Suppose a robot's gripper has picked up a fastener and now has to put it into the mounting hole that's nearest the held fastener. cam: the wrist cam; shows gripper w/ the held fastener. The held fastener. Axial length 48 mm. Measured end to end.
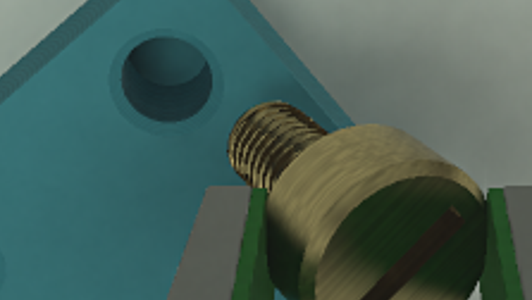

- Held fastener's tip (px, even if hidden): (268, 142)
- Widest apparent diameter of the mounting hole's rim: 93 px
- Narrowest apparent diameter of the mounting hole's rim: 85 px
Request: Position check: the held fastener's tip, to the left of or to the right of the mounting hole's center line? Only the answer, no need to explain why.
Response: Right
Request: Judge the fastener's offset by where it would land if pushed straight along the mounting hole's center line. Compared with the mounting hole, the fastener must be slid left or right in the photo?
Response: Left
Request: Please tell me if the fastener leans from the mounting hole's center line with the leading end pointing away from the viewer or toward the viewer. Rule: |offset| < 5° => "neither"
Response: neither
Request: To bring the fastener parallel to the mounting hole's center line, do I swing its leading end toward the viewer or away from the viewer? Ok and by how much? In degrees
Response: Away, 1°
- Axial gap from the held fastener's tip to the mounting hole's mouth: 13.4 mm
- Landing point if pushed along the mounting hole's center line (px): (262, 114)
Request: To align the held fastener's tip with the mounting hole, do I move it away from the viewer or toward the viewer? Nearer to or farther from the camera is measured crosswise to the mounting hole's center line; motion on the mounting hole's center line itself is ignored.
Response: Toward
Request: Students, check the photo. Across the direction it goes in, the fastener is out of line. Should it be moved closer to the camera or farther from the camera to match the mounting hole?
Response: Closer
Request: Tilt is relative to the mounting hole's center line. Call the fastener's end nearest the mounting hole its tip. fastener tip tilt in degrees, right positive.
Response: -18
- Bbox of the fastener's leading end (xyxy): [229, 102, 306, 180]
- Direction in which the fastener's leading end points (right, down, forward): [-0.48, -0.45, 0.75]
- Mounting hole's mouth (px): (167, 84)
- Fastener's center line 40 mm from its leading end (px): (377, 242)
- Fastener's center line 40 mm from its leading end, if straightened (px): (293, 252)
